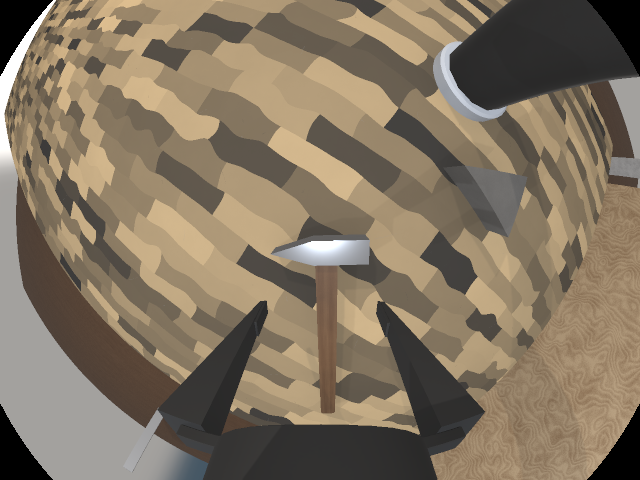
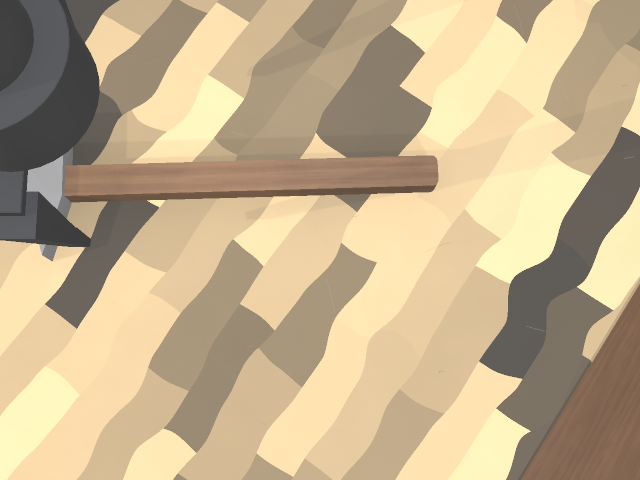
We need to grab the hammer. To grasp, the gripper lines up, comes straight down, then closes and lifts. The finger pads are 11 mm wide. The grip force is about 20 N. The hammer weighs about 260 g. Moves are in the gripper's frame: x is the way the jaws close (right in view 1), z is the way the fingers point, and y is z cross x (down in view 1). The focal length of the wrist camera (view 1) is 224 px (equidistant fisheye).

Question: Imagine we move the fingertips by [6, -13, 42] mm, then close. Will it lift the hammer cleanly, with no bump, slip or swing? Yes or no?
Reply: Yes
